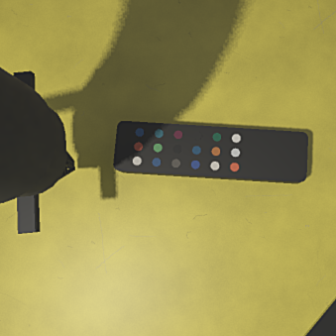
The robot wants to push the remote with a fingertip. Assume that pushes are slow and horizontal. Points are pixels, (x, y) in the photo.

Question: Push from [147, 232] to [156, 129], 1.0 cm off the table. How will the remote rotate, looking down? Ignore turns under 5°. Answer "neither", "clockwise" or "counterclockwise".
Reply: clockwise
